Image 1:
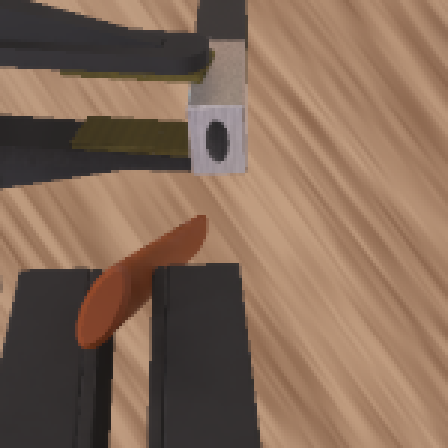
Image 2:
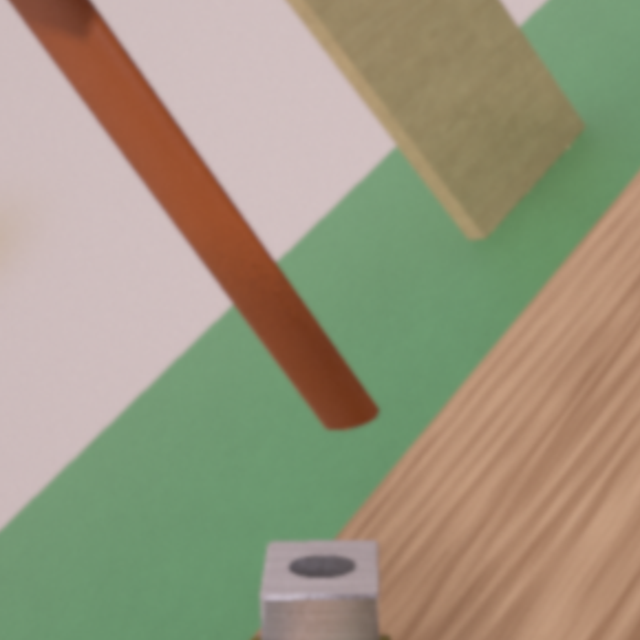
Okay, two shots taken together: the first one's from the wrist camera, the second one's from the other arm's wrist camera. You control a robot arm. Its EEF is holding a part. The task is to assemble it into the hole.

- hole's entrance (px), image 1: [217, 141]
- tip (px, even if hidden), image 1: [193, 237]
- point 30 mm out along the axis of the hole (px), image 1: [211, 248]
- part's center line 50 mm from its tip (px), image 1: [144, 275]
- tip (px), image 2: [353, 421]
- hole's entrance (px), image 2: [322, 566]
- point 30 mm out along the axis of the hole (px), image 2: [322, 344]
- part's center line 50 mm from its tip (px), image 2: [66, 23]
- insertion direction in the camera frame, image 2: [-0.04, 0.95, 0.32]
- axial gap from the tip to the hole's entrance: 22.4 mm
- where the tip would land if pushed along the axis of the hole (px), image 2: [351, 585]
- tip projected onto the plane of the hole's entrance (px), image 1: [199, 159]
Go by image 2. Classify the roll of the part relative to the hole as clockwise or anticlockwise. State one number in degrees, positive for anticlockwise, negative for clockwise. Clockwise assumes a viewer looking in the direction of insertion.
-27
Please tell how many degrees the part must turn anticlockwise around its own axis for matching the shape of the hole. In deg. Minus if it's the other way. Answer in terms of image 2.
27
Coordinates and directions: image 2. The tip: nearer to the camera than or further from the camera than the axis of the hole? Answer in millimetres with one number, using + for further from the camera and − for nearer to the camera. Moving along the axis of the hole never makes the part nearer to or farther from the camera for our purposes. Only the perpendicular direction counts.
-3.3
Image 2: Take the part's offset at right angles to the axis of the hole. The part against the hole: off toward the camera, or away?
toward the camera
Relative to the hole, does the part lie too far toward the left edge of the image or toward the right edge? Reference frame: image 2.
It lies too far toward the right edge.
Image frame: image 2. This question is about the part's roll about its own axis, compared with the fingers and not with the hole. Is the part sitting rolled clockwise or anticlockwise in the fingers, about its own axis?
clockwise
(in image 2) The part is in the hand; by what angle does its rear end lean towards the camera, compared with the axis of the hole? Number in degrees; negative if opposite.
1
